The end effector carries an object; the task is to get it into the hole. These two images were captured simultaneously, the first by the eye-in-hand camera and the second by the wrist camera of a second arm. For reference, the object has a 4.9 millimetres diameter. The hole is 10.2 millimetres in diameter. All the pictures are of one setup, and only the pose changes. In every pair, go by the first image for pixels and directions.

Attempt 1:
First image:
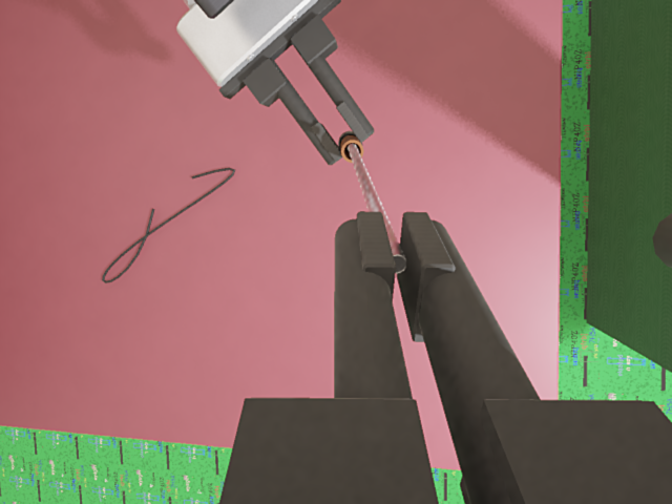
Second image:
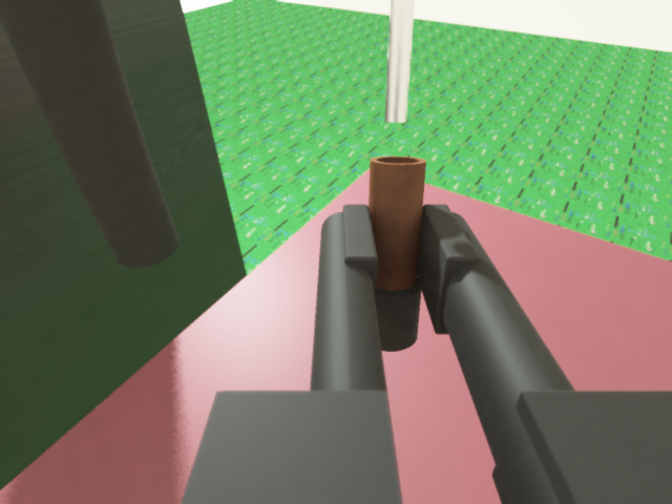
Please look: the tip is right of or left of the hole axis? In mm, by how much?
left, 1 mm
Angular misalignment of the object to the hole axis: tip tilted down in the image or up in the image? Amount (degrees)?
up, 4 degrees
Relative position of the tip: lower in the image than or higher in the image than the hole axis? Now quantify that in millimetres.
higher, 3 mm

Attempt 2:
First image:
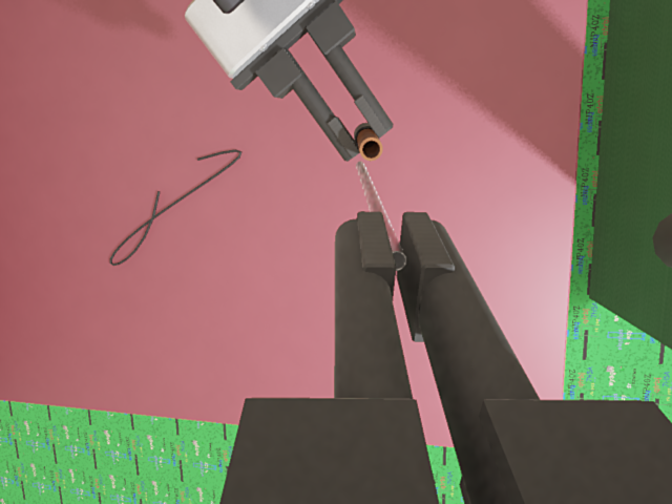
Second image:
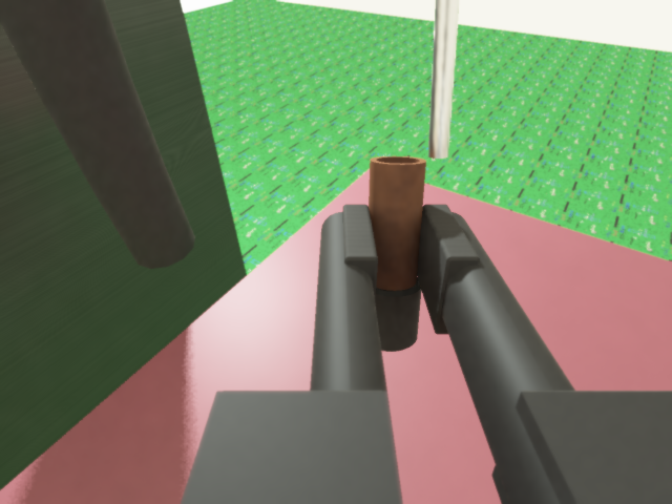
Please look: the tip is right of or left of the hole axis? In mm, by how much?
left, 6 mm
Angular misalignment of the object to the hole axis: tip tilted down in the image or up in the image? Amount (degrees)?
down, 5 degrees
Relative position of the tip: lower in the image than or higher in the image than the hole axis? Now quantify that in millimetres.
lower, 9 mm
